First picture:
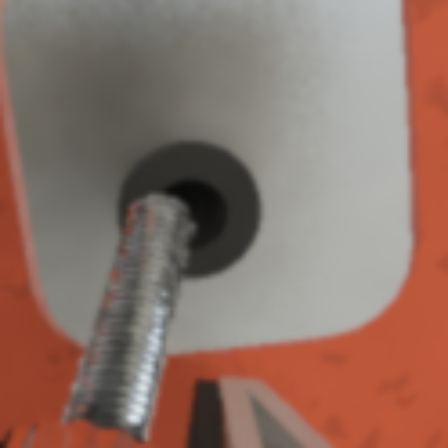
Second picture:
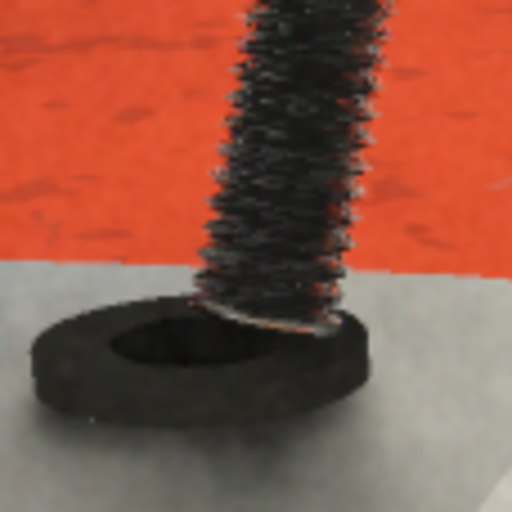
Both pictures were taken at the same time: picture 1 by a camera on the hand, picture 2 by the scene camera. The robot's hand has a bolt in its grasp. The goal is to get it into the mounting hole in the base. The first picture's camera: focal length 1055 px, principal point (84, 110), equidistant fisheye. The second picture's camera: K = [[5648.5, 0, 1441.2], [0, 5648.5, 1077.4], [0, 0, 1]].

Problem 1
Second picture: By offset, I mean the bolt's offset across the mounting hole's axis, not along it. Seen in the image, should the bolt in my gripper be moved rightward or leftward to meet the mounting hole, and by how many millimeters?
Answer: Leftward, 3 mm

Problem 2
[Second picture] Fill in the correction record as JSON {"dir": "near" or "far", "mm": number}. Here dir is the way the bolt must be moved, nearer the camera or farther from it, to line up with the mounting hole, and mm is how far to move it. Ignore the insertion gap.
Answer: {"dir": "far", "mm": 1}

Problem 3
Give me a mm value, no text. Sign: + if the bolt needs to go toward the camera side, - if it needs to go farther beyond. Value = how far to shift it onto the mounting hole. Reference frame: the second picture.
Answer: -1

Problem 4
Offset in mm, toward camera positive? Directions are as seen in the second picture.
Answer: 1 mm

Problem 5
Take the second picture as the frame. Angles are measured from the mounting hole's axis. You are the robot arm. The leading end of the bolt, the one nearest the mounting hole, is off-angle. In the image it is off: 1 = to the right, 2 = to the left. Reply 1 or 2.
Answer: 2

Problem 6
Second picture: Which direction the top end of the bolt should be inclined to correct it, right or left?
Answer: It should be inclined to the left.

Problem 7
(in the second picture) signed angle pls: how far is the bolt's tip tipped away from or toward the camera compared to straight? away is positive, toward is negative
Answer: -9°

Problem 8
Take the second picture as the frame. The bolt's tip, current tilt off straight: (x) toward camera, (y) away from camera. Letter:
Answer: x

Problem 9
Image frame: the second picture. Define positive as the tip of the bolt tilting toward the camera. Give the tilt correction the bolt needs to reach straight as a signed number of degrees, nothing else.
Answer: -9
